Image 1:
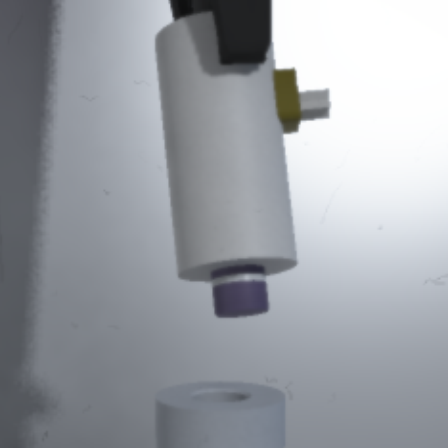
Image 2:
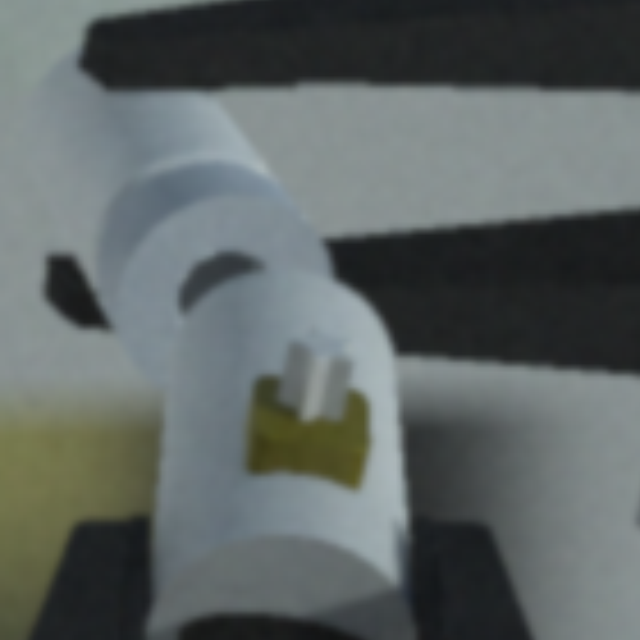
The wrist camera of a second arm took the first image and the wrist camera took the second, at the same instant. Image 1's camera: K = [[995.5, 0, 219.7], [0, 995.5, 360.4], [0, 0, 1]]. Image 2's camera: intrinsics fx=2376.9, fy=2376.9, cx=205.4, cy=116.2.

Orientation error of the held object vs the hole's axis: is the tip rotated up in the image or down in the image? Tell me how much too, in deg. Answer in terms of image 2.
3° up
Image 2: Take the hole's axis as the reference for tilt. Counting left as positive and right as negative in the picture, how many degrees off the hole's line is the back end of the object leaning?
17°
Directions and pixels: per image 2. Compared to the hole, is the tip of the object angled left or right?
Right.
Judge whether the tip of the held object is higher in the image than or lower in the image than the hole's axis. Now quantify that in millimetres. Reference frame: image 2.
2.4 mm higher
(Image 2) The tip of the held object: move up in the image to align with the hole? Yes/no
no
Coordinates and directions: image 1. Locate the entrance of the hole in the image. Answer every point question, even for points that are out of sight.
(220, 395)
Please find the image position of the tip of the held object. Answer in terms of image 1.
(242, 313)
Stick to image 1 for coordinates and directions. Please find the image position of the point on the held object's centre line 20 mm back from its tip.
(224, 143)
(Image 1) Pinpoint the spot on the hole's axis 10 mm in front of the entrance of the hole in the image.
(220, 310)
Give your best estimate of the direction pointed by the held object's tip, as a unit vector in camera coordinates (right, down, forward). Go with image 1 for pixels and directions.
[0.10, 0.99, -0.09]
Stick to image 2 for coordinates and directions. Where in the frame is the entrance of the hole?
(225, 299)
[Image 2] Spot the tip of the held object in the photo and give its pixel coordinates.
(281, 328)
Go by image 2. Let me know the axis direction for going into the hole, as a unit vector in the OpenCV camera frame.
[-0.26, -0.35, 0.90]
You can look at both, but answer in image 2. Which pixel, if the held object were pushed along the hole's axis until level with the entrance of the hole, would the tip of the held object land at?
(239, 265)
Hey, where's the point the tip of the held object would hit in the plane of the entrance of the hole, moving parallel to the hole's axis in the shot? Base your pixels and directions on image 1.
(241, 396)
